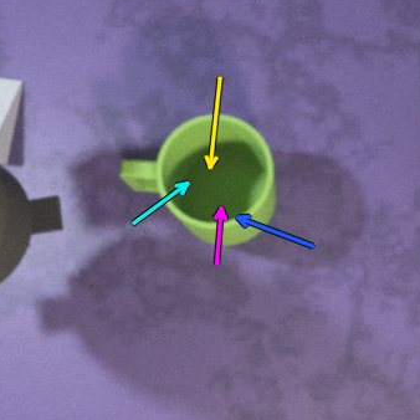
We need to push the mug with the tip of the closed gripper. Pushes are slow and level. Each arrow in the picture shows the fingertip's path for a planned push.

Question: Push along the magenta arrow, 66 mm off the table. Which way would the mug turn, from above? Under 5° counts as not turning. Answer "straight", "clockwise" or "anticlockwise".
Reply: anticlockwise
